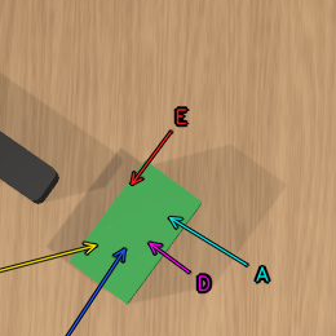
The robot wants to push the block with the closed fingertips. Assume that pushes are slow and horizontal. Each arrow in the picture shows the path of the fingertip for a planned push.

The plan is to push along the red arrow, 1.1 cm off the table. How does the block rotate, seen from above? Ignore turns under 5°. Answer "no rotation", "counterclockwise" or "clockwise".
counterclockwise
